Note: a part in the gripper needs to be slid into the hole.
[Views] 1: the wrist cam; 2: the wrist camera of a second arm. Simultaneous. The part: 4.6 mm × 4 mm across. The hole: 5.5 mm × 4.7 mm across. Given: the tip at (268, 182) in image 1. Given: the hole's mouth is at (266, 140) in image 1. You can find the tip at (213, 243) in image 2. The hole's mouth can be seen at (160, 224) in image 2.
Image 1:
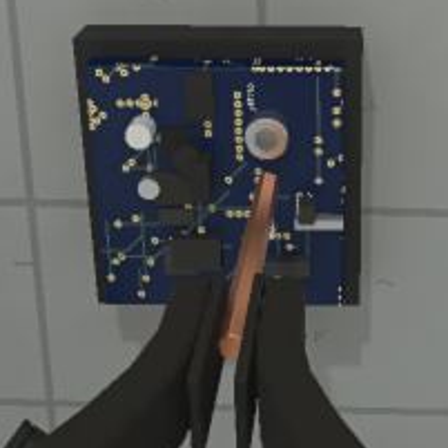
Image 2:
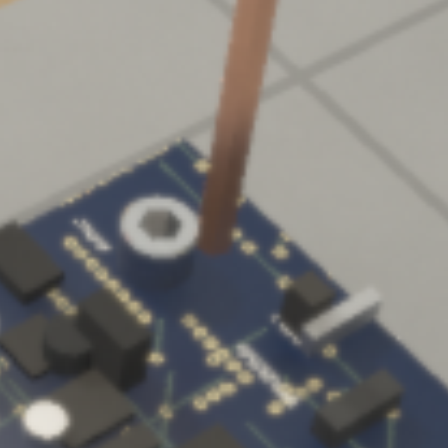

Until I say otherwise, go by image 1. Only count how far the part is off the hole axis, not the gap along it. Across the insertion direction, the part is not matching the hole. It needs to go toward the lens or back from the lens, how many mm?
Toward the lens, 7.6 mm.
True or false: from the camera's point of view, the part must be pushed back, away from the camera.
False
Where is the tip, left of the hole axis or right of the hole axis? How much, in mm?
right, 2.3 mm
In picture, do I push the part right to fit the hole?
No
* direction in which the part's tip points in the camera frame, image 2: [-0.04, 0.60, 0.80]
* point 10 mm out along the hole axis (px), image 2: (171, 164)
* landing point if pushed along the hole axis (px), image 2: (208, 265)
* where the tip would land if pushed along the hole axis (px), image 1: (269, 175)
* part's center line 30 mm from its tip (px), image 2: (249, 41)
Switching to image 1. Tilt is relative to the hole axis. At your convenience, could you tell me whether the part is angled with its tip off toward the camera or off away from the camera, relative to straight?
Away
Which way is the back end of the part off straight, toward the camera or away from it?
Toward the camera, by 1.9°.
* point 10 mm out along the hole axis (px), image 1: (262, 155)
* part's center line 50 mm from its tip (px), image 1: (248, 274)
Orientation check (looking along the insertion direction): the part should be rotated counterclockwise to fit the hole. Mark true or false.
False
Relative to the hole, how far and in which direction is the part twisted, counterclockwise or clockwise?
It's twisted 14.0° counterclockwise.
